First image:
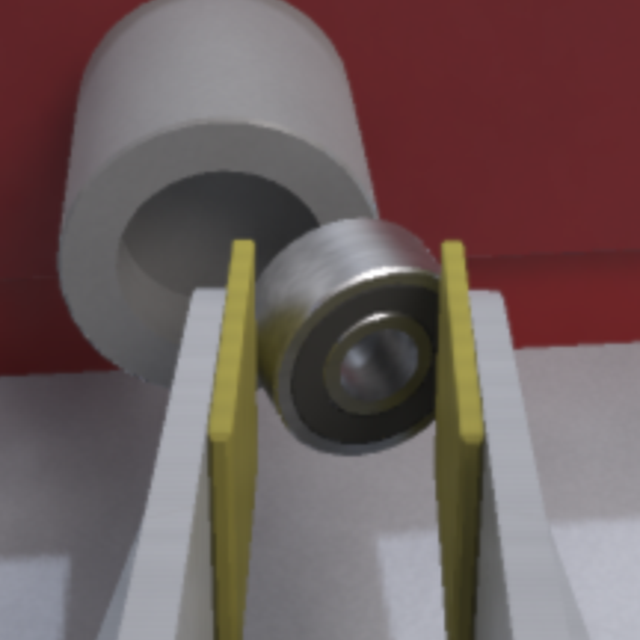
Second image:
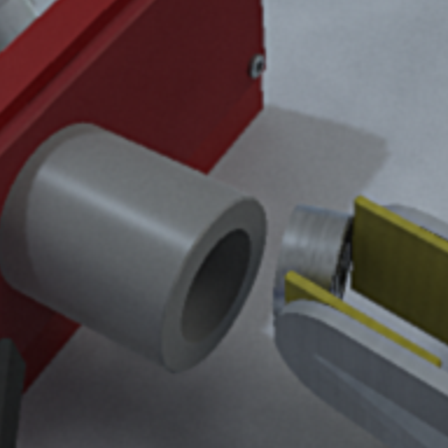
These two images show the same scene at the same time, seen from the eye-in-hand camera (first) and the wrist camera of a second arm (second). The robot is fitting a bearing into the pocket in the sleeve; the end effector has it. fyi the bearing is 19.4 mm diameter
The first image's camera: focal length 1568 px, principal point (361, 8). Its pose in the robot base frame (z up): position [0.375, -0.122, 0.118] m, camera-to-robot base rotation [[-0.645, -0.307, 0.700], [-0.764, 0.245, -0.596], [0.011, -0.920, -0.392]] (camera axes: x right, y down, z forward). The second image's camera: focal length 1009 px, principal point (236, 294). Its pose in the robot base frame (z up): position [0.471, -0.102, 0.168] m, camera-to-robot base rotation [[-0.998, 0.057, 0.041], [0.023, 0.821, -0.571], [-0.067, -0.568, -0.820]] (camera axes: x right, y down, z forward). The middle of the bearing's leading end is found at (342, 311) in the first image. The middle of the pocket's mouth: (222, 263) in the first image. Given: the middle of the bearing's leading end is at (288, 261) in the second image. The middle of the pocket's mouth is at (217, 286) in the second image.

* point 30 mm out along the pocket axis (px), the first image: (232, 472)
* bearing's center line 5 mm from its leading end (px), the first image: (362, 340)
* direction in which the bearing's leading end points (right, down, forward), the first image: [-0.37, -0.37, 0.85]
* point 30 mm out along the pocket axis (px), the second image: (385, 369)
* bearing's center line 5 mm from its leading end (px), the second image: (318, 268)
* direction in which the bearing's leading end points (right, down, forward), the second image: [-0.95, -0.20, 0.22]
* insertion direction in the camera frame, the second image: [-0.84, -0.41, 0.35]
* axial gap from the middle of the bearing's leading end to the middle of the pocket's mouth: 7 mm
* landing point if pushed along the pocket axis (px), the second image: (253, 245)
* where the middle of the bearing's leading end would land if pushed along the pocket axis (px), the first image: (335, 271)
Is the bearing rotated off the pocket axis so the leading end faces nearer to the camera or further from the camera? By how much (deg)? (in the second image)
8° nearer
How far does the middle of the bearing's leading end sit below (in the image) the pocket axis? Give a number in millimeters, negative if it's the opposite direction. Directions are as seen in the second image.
-9
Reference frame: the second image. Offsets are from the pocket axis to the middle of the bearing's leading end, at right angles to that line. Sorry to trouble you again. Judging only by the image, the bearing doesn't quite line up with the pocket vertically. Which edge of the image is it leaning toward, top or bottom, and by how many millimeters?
Top, 9 mm
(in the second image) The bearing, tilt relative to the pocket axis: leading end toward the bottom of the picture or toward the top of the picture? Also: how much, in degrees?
14° down
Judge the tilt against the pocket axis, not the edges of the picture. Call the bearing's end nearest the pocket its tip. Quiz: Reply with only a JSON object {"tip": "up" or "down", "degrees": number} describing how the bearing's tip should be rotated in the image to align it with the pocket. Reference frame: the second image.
{"tip": "up", "degrees": 14}
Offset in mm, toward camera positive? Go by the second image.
-7 mm
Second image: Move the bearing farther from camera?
No
